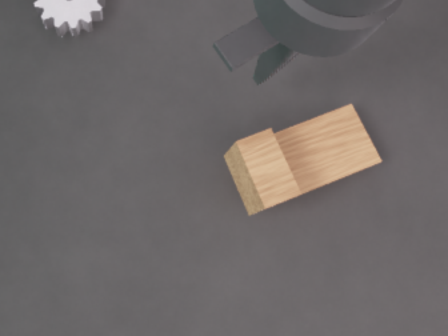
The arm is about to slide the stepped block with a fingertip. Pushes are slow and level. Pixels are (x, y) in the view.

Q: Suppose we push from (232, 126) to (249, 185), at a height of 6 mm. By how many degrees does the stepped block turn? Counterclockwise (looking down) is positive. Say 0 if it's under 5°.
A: 32
